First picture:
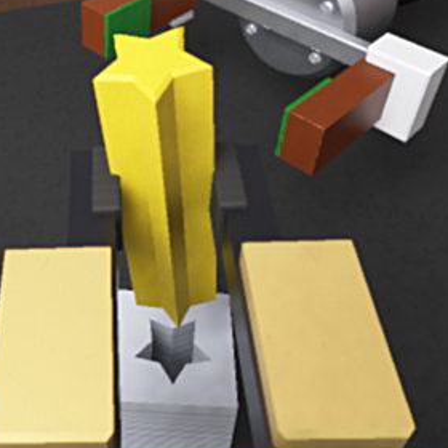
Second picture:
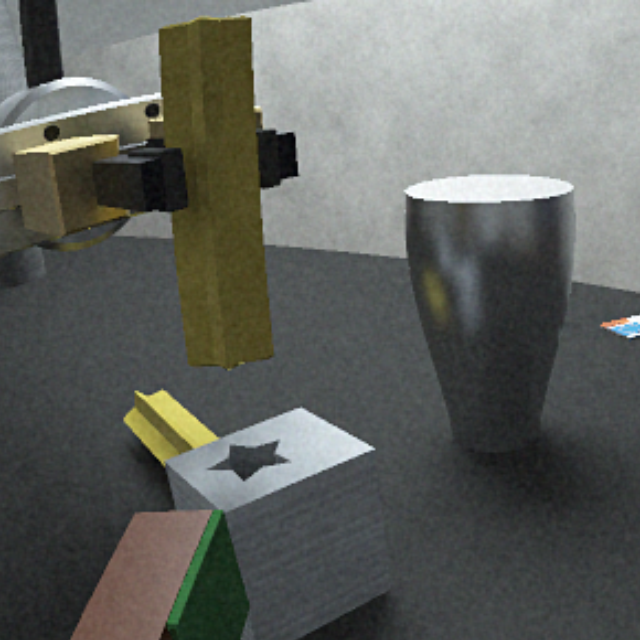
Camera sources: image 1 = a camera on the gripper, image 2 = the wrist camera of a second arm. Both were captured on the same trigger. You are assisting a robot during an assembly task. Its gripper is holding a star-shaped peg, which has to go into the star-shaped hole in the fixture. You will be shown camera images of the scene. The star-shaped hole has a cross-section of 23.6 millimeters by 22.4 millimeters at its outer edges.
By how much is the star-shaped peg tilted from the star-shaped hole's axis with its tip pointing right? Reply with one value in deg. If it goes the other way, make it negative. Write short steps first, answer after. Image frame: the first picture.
Tip at [175, 292]
50 mm back along its center line: [163, 177]
If it were straight, that would be at [180, 165]
The difference has a component of 16.8 px left
At about 4.46 px/mm, that's 16.8 / 4.46 = 3.8 mm
Its top leans asin(3.8 / 50) = 4° that way, so its tip points right
So: 4
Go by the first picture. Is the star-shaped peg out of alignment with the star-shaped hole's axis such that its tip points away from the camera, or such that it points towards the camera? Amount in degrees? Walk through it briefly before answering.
If it were straight, the star-shaped peg would be seen about 35° from end-on
It's seen about 31° from end-on
Its top leans 35 - 31 = 4° towards the camera, so its tip points away from the camera
So: away, 4°
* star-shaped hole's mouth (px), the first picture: [172, 347]
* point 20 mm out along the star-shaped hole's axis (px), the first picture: [174, 310]
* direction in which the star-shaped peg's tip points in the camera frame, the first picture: [0.15, 0.66, 0.74]
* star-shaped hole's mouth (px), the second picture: [250, 458]
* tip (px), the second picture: [232, 360]
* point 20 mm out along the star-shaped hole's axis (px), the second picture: [237, 390]
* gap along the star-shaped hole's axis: 28.6 mm
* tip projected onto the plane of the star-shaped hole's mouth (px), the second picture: [250, 459]
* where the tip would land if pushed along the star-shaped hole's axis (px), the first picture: [172, 346]
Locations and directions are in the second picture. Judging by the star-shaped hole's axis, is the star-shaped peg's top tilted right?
yes
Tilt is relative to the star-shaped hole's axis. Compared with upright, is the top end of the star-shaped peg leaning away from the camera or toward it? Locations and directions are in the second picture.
away
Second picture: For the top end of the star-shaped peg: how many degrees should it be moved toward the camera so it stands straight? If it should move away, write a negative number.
+6°
